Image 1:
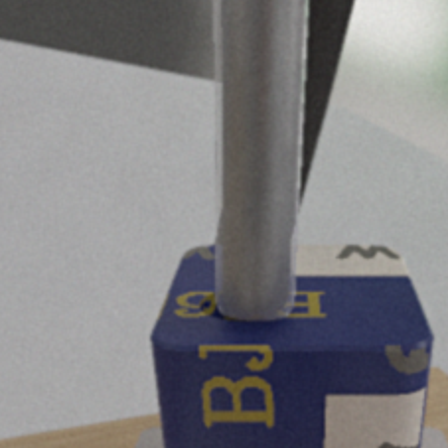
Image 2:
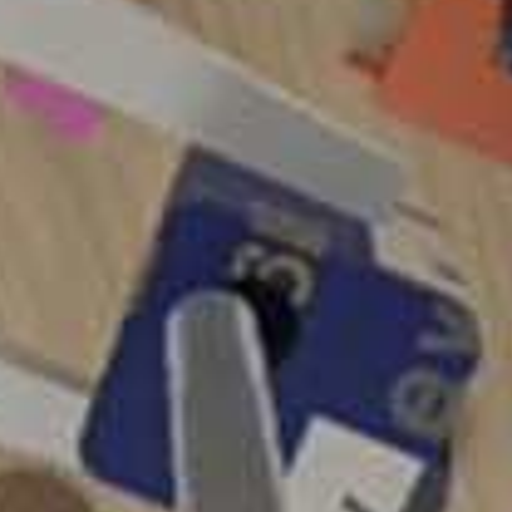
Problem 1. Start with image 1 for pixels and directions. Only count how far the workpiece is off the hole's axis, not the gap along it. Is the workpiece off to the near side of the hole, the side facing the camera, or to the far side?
near

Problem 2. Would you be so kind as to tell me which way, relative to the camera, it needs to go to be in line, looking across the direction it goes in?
Away from the camera

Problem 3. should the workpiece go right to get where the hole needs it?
no

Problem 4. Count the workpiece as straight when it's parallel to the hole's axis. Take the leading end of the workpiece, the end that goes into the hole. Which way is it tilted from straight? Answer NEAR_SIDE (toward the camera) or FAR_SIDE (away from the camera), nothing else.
NEAR_SIDE

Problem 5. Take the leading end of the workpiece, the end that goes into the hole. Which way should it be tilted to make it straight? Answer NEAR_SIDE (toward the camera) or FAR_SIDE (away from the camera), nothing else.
FAR_SIDE

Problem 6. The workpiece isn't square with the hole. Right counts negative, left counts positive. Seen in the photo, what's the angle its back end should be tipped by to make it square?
3°
